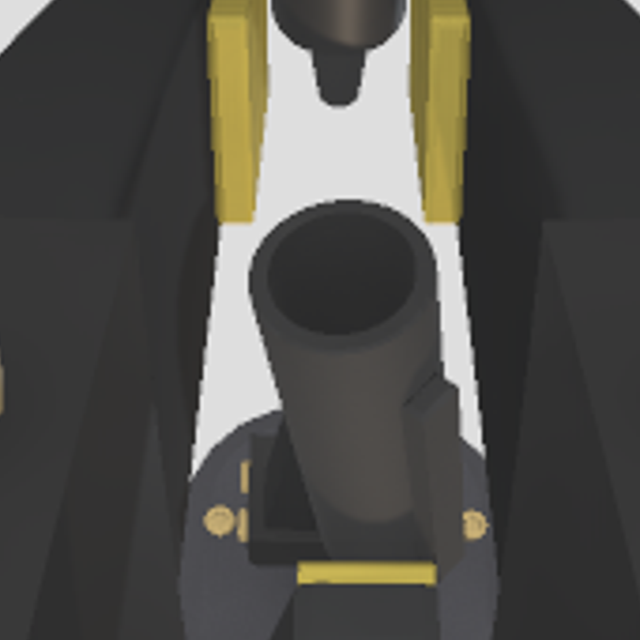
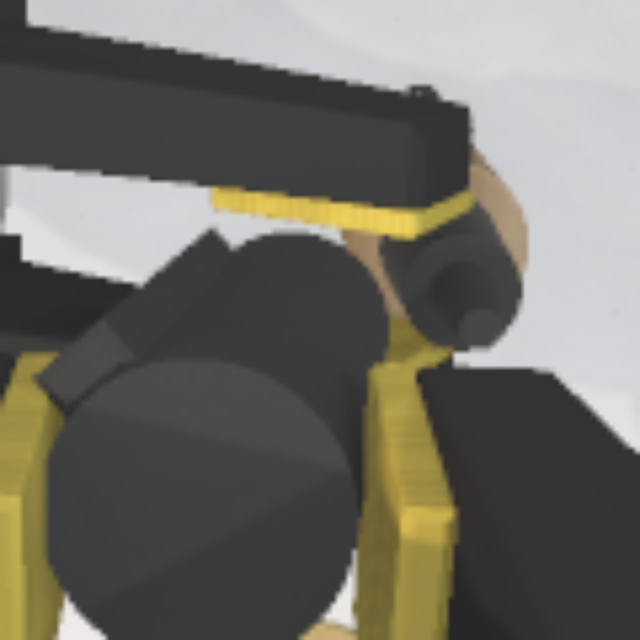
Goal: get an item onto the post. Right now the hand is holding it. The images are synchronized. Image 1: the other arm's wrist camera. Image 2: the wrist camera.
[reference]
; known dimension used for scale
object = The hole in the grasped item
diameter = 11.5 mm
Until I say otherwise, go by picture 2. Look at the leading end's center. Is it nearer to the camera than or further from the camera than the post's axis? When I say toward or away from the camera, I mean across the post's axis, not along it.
Nearer

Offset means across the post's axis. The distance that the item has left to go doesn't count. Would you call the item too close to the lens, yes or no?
Yes

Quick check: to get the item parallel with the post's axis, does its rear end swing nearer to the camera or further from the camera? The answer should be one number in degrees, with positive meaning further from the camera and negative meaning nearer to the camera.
8

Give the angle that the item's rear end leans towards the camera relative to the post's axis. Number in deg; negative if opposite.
8

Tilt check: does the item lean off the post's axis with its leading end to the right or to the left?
Right
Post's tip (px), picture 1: (338,90)
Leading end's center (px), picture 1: (341,271)
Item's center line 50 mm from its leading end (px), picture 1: (385,522)
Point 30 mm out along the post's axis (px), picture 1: (338,265)
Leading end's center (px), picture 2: (291,329)
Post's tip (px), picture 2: (481,329)
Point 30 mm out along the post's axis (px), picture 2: (550,466)
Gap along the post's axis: 3.4 mm
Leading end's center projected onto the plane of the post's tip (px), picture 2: (289,316)
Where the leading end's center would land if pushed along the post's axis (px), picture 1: (341,250)

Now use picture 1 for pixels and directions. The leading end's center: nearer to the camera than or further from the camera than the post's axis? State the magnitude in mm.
Nearer, 14.7 mm

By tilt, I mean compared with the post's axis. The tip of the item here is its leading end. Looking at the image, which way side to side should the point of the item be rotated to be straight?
Right

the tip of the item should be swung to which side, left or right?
right
